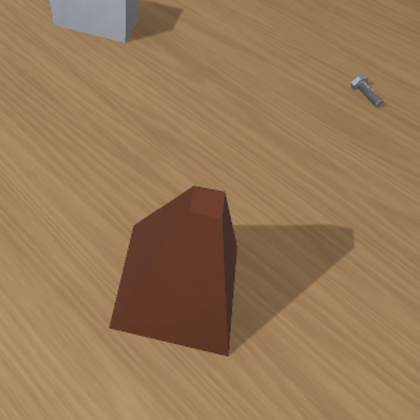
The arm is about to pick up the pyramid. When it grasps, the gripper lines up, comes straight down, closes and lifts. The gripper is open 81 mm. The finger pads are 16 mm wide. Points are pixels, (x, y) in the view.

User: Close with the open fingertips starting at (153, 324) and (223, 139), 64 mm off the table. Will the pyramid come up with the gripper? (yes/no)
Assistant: yes
